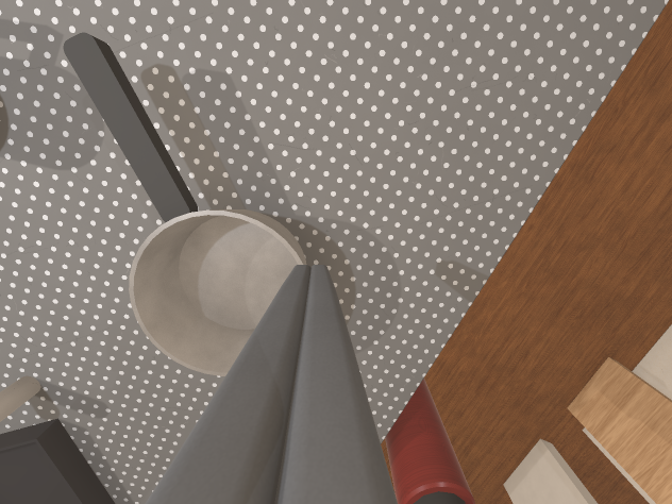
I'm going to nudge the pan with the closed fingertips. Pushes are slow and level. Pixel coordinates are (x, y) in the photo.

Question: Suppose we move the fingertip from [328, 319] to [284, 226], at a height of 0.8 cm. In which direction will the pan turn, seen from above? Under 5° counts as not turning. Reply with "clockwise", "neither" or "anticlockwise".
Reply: anticlockwise
